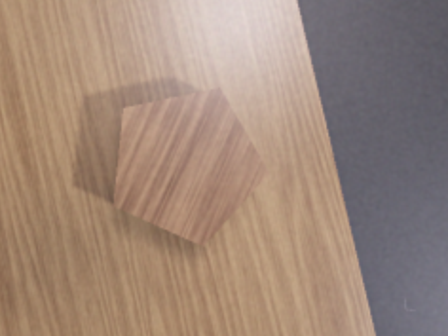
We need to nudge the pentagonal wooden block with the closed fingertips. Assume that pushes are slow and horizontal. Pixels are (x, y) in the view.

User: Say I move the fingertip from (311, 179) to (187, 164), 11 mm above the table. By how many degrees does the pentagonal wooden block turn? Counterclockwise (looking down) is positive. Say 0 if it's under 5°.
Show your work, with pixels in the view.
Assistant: In the view, it goes mostly left.
The center of mass is at (185, 165).
The push's line passes through the center of mass.
Pushing left, through the center of mass, slides it with almost no turn.
Answer: 0
